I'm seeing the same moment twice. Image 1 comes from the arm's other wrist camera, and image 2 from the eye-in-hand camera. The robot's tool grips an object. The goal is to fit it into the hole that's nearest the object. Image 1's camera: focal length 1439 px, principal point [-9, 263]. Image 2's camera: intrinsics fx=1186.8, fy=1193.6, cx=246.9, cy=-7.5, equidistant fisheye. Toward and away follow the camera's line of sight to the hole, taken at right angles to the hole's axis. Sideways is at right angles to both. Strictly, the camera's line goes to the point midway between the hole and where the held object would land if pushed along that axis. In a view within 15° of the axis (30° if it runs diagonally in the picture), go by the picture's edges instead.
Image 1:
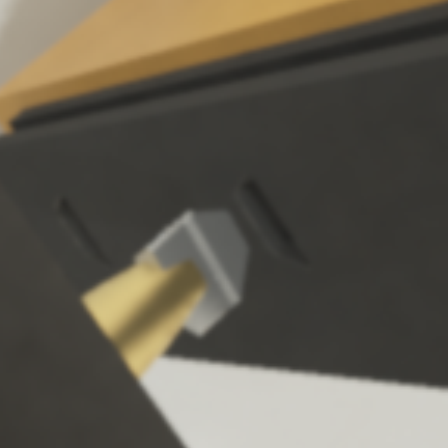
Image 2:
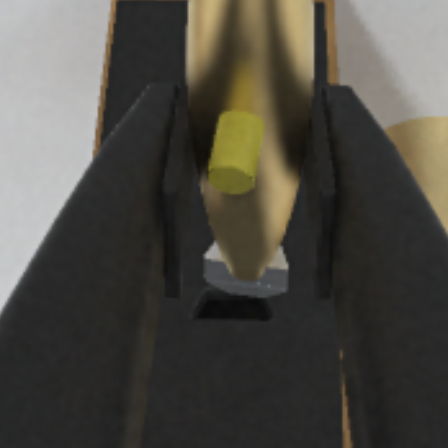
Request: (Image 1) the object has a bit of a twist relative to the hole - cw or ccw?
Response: cw
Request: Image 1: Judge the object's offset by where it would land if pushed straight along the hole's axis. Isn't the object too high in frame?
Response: Yes
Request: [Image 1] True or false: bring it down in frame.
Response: True
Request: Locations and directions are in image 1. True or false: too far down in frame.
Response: False
